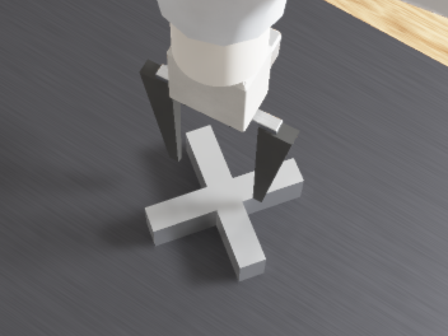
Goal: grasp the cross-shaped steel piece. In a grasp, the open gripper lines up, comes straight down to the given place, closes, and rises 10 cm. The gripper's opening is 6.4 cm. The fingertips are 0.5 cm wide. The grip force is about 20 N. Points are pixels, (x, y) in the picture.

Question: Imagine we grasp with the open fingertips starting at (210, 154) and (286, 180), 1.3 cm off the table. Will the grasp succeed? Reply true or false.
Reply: false
